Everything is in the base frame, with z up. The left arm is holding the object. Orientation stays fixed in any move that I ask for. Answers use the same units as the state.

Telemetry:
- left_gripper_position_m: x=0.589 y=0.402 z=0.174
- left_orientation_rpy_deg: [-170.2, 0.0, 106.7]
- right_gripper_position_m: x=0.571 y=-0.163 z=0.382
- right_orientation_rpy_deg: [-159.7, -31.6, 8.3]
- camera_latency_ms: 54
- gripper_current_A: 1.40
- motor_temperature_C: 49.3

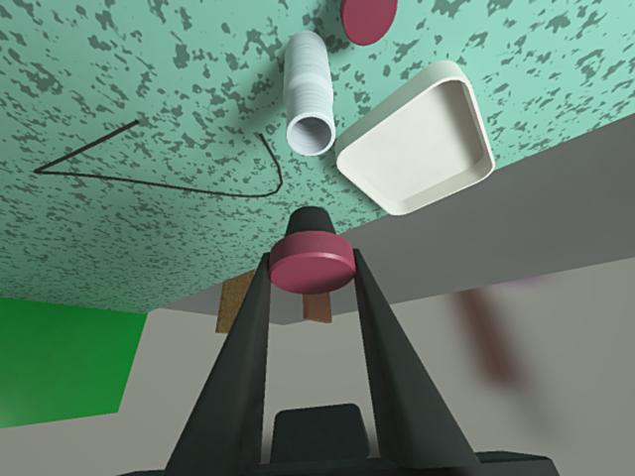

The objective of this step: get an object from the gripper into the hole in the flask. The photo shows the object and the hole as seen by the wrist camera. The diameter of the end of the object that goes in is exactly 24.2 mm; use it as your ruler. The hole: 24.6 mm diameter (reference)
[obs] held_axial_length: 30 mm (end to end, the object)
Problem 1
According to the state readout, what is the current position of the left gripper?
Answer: x=0.589 y=0.402 z=0.174

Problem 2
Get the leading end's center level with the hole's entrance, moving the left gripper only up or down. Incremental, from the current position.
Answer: x=0.000 y=0.000 z=-0.059
